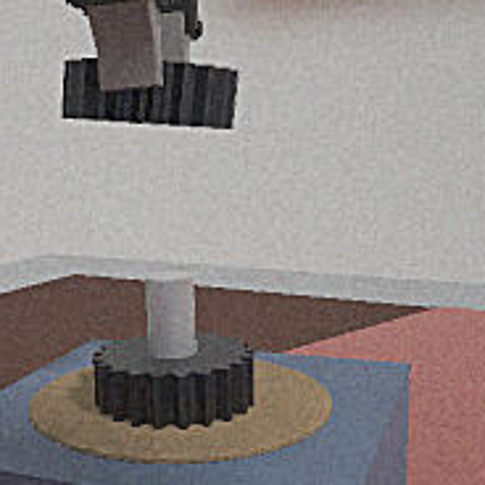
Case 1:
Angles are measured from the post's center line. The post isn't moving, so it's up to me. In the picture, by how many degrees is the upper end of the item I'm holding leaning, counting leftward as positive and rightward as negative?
-7°

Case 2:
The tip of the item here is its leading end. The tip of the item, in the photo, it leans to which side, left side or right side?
left

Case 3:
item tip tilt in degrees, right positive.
-7

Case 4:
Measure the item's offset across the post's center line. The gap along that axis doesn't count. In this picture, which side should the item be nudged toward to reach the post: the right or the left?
It should be nudged toward the right.

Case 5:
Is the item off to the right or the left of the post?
It's off to the left.
